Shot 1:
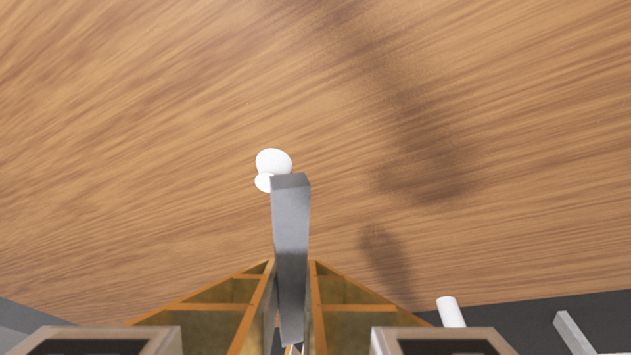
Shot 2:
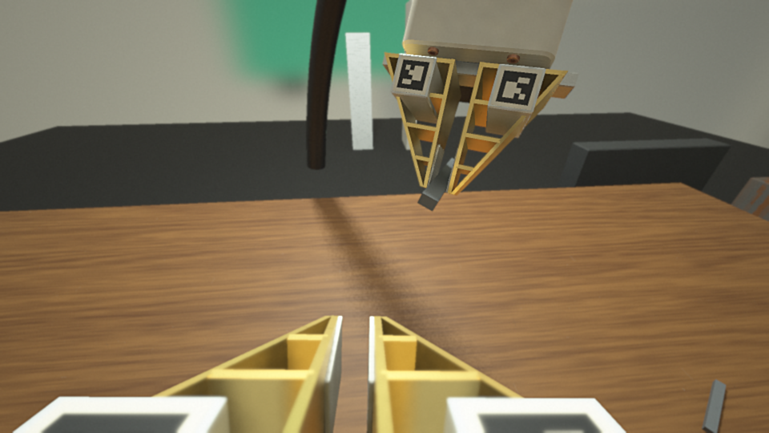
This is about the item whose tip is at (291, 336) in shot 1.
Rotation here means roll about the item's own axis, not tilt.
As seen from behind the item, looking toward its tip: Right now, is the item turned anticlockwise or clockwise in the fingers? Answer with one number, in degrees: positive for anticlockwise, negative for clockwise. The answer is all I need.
+15.7
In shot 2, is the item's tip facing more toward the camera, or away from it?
Toward
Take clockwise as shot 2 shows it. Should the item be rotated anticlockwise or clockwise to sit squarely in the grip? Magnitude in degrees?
15.7 degrees anticlockwise
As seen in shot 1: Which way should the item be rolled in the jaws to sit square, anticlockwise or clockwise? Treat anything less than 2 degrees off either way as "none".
Clockwise
